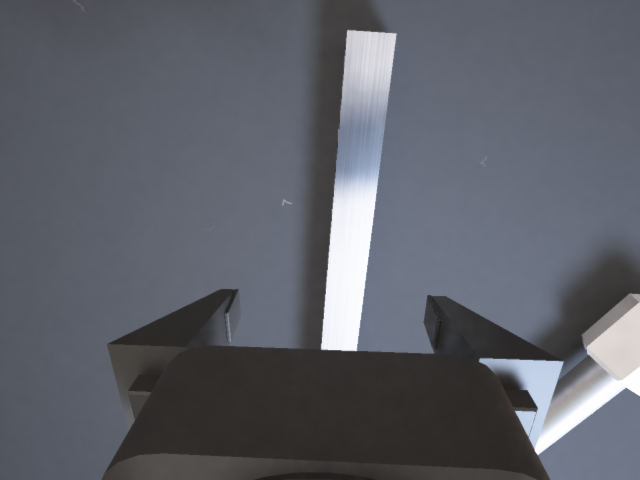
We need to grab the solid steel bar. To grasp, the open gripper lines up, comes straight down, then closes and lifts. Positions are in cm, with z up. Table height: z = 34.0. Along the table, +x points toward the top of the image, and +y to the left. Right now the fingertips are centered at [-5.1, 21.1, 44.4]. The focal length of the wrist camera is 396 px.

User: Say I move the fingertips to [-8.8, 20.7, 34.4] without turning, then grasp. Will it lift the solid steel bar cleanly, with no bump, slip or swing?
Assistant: Yes.
